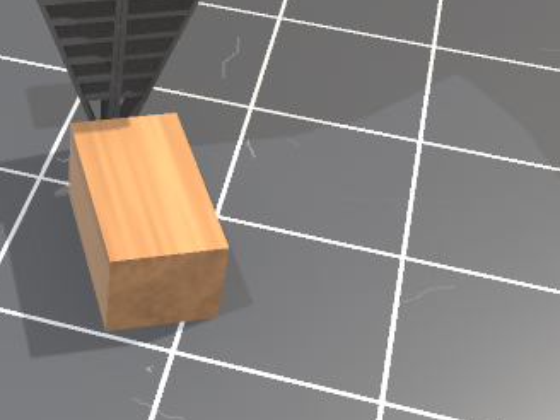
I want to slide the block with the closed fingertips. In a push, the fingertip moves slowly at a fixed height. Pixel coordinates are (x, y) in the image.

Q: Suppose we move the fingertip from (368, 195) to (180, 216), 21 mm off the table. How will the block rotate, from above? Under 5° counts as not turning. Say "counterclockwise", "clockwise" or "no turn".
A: clockwise
